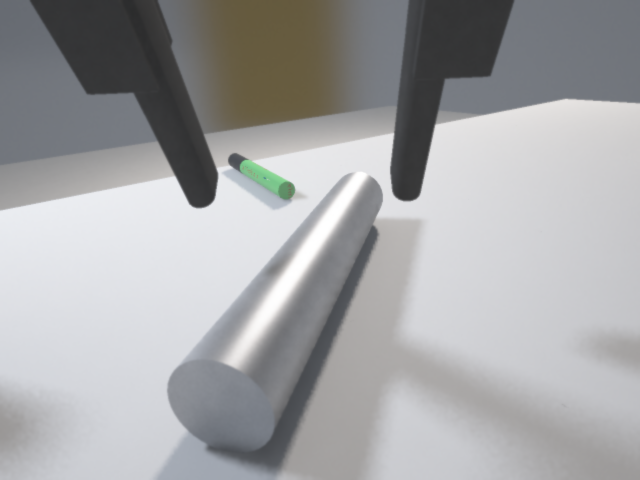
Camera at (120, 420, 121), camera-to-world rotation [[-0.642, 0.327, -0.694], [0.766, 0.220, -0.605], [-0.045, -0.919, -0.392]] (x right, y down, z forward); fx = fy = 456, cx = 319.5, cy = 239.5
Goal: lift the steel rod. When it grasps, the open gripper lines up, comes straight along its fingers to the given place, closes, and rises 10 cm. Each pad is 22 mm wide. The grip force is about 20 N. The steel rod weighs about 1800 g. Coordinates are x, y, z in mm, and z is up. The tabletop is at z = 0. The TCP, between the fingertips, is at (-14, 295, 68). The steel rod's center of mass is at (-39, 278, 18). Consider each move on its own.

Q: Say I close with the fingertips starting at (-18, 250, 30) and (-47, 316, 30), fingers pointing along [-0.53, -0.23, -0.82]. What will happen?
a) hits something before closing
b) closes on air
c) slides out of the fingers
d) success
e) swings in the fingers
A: c

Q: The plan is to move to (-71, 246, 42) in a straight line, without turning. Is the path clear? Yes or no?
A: Yes

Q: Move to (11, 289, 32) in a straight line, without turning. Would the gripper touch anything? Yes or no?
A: No

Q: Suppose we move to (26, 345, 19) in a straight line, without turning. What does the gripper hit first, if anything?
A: The steel rod

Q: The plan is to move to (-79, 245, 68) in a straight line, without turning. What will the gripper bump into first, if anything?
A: Nothing
